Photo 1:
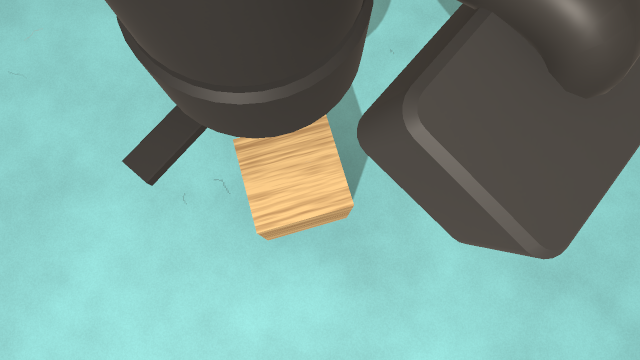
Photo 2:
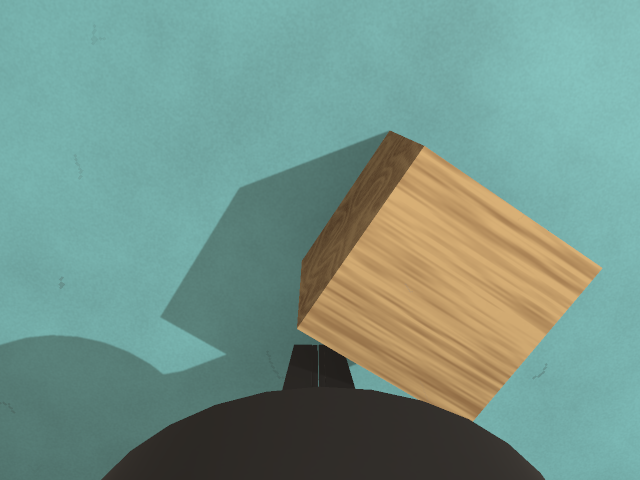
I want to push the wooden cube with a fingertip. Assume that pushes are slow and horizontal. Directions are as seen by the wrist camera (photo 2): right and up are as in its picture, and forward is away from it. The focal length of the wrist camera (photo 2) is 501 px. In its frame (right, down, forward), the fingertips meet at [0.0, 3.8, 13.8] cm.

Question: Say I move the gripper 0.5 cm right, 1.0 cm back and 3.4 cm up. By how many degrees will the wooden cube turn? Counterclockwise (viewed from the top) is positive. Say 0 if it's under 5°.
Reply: -24

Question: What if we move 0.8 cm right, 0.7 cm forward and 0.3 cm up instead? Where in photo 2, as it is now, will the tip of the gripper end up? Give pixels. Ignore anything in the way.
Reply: [346, 359]

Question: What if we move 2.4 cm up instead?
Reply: [318, 291]

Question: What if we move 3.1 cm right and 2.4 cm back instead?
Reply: [456, 406]
